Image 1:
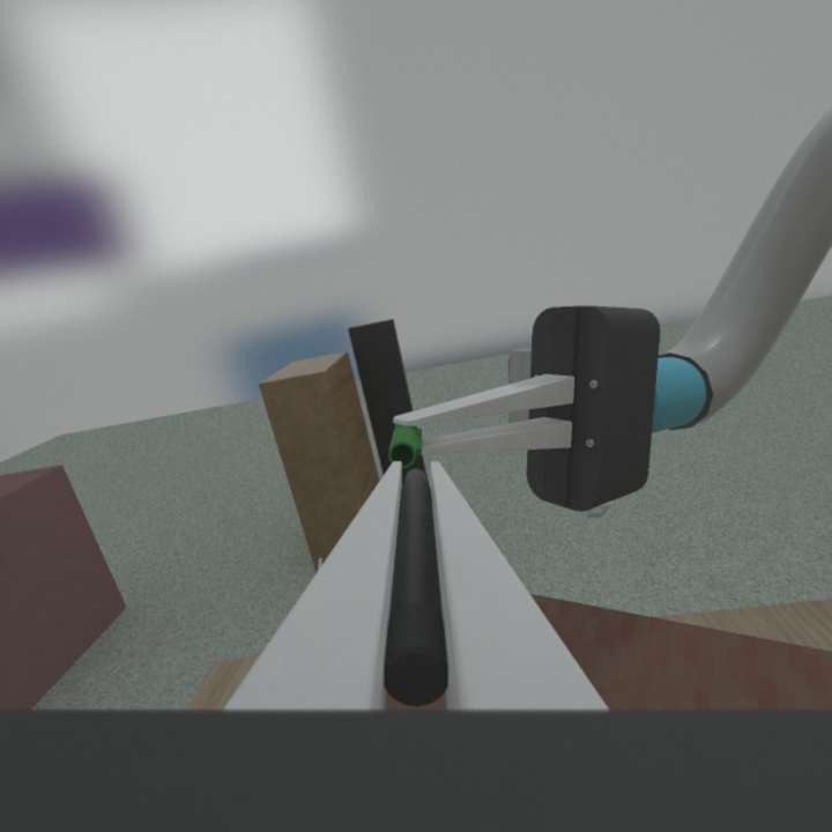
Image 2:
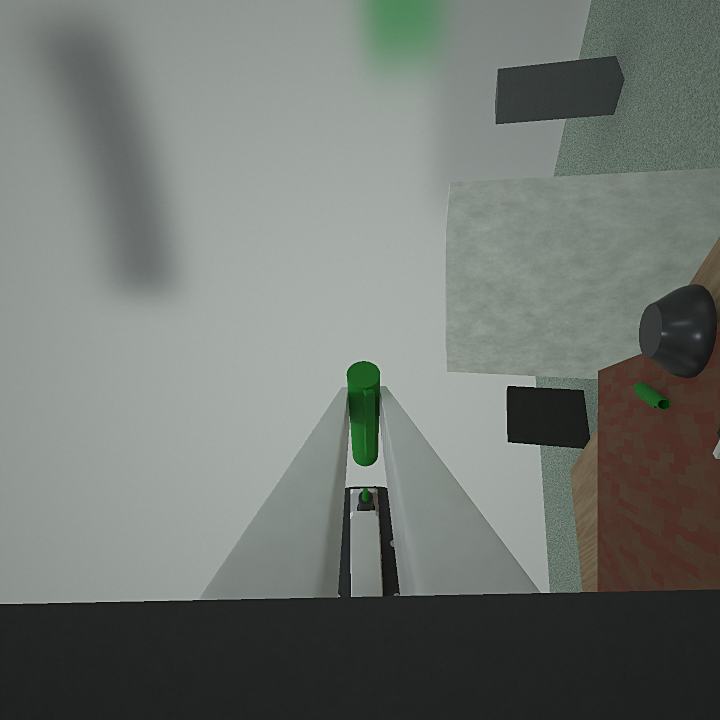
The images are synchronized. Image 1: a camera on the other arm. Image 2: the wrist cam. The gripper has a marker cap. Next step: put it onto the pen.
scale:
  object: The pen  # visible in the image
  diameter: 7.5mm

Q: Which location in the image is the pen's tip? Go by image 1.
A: [415, 471]
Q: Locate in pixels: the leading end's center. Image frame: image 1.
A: [402, 455]
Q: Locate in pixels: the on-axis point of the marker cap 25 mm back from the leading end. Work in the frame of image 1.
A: [404, 440]
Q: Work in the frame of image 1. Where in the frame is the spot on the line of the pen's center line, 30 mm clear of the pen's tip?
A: [415, 450]
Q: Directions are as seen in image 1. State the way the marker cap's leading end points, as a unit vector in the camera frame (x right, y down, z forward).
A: [-0.01, 0.17, -0.99]
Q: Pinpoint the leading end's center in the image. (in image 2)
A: [365, 454]
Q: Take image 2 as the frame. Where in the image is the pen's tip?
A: [365, 490]
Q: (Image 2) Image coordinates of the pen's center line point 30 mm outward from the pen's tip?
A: [364, 459]
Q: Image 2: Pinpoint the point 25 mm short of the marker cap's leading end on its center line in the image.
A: [364, 423]
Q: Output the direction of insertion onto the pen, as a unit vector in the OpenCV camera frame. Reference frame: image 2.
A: [0.02, 0.64, 0.76]
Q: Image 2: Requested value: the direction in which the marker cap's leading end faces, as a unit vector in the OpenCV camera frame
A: [0.02, 0.64, 0.77]
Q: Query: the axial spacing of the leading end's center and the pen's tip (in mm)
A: 23.4
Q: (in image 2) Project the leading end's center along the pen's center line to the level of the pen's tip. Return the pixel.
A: [365, 479]
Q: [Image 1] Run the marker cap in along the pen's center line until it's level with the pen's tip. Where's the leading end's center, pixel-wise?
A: [400, 472]
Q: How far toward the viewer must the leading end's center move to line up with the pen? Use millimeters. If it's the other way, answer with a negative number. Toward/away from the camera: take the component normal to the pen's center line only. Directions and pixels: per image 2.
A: 5.2
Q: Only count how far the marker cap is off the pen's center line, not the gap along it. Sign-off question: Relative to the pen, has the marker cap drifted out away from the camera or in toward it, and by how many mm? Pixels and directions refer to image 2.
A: Out away from the camera, 5.2 mm
